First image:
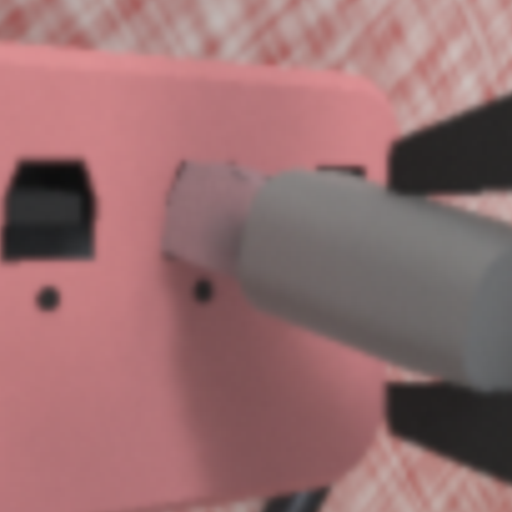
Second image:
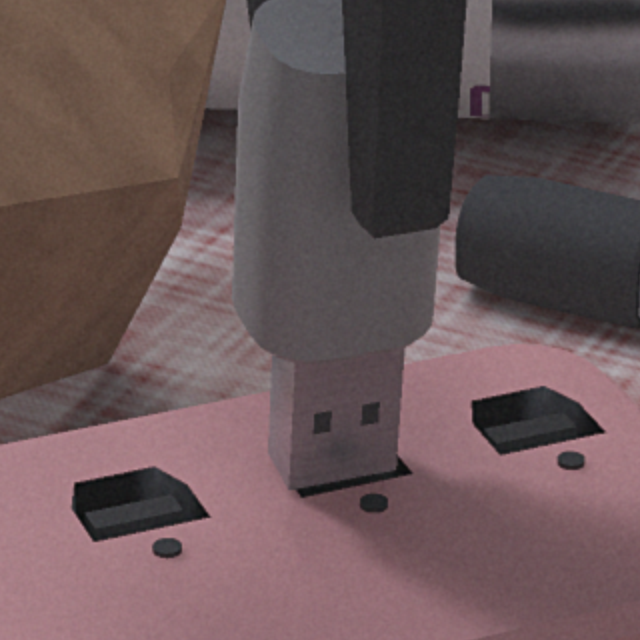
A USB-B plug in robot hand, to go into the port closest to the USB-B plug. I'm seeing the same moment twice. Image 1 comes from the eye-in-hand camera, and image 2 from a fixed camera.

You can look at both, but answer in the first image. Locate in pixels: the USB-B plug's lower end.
(203, 206)
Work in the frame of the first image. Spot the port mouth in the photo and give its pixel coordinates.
(206, 210)
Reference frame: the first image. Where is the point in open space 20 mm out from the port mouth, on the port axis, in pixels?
(381, 235)
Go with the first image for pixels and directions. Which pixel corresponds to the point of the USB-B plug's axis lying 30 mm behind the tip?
(475, 301)
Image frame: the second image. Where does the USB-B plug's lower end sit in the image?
(324, 451)
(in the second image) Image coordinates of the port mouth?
(336, 459)
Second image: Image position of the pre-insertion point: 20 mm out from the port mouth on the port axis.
(338, 206)
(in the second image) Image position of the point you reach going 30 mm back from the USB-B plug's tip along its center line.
(345, 89)
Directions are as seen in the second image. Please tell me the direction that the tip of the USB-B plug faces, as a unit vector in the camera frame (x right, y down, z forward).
[-0.08, 0.76, 0.64]
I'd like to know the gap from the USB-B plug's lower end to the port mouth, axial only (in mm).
0.6 mm
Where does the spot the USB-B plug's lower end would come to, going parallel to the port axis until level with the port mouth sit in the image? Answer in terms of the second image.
(324, 459)
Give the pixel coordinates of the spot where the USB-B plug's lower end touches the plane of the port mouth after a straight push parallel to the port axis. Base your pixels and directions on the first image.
(199, 206)
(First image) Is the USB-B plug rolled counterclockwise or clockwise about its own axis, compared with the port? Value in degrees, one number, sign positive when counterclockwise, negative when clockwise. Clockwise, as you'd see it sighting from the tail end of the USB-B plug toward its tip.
-2.3
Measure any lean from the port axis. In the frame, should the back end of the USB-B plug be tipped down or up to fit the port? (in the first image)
up
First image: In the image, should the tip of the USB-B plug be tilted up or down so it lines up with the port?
down
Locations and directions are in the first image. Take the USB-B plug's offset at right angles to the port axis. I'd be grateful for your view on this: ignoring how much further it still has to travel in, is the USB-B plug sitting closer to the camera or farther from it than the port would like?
closer
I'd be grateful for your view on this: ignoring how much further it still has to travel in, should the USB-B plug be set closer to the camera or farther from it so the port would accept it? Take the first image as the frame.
farther
